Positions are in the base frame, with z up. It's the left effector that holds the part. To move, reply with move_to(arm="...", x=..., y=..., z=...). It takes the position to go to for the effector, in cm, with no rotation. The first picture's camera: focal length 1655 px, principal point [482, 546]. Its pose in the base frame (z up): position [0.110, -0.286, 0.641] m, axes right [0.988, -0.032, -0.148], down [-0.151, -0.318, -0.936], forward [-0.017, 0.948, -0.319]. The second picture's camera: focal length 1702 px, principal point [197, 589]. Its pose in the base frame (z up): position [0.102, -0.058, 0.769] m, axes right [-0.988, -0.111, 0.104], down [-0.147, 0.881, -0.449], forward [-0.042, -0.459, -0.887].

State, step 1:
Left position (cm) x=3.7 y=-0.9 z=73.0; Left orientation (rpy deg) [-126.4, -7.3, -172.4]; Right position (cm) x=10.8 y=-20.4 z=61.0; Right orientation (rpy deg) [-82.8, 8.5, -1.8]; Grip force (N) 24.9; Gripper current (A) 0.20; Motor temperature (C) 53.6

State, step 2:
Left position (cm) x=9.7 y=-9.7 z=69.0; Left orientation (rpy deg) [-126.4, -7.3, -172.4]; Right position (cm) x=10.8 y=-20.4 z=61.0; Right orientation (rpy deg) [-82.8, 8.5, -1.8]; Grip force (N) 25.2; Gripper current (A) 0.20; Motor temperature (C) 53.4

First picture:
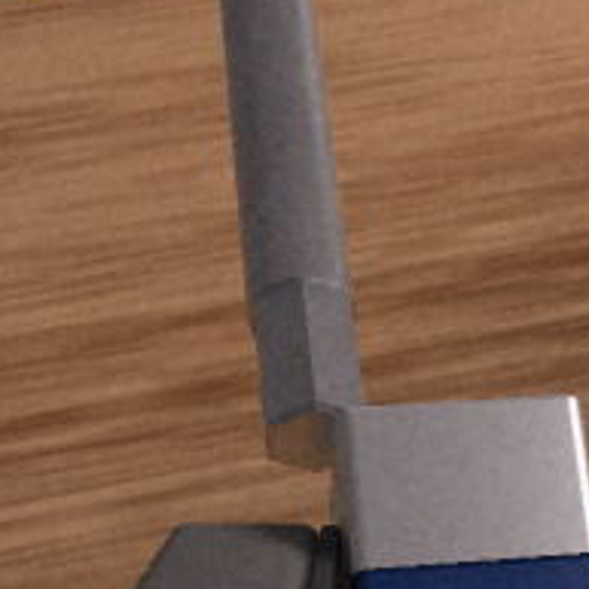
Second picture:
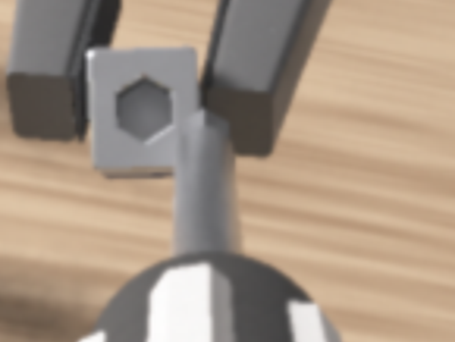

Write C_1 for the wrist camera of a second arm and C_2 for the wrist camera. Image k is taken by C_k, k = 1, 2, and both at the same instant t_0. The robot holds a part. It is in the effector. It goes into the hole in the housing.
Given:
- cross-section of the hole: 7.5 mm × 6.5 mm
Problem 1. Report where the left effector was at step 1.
x=3.7 y=-0.9 z=73.0
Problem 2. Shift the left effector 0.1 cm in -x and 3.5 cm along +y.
move_to(arm="left", x=9.6, y=-6.2, z=69.0)
